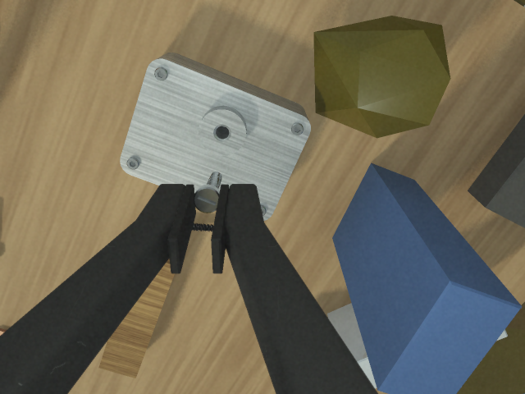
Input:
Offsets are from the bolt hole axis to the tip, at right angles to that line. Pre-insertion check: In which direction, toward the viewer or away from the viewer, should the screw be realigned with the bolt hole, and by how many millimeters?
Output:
Toward the viewer, 8.8 mm

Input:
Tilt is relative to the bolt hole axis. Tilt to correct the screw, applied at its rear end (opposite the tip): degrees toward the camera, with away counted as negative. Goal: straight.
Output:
-8.0°

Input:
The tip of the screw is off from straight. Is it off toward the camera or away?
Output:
away

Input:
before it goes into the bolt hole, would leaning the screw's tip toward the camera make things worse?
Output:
no

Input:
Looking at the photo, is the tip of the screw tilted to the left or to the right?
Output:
To the right.

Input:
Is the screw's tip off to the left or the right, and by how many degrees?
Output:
The right, 2.1°
